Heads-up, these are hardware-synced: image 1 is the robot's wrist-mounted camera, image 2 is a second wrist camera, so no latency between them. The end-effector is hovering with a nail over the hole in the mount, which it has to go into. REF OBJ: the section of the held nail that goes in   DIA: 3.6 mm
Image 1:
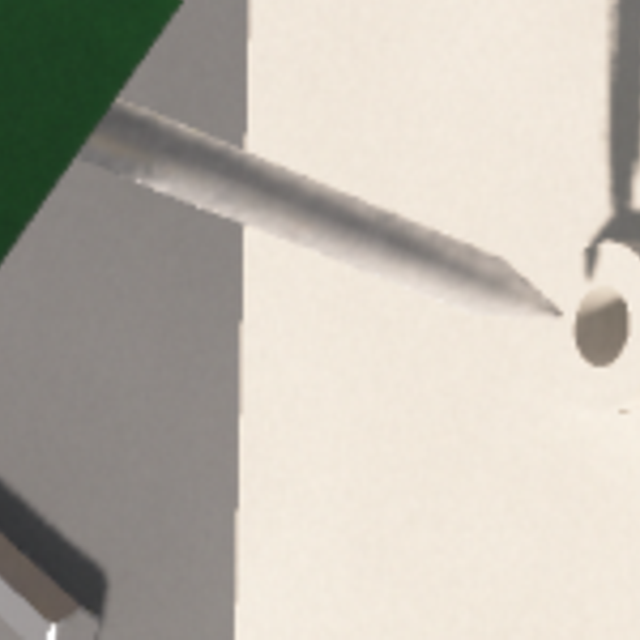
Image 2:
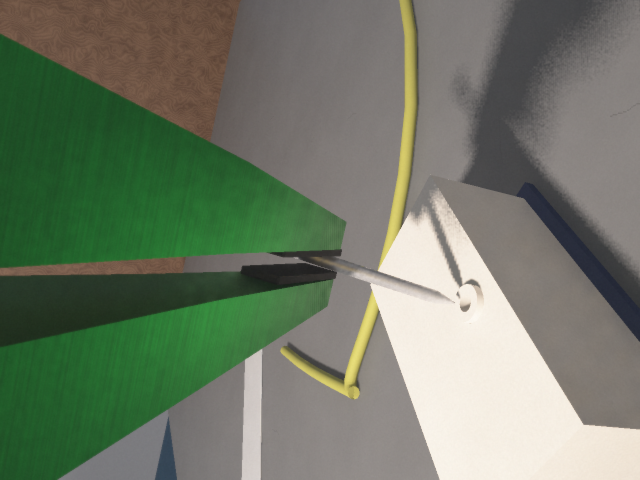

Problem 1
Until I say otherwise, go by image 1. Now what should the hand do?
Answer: Tilt the nail's rear end 20° down in the image and 7° toward the camera, pivoting on its tip. Shift the nail 0.08 cm down in the image and 0.15 cm toward the camera. Then slide it straight in.
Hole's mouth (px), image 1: (601, 326)
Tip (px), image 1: (559, 314)
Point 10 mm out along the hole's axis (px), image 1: (471, 331)
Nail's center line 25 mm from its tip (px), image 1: (202, 170)
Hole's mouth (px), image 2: (465, 303)
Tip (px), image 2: (454, 303)
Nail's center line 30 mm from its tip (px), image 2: (348, 268)
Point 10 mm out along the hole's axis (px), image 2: (433, 297)
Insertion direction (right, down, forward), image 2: [0.92, 0.18, 0.35]
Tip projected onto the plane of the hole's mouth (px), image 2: (461, 304)
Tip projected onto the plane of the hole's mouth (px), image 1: (585, 314)

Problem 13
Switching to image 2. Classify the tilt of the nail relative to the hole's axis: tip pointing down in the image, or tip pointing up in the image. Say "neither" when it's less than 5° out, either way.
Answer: Down

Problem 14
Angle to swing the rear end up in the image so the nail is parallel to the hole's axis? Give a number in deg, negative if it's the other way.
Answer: -9
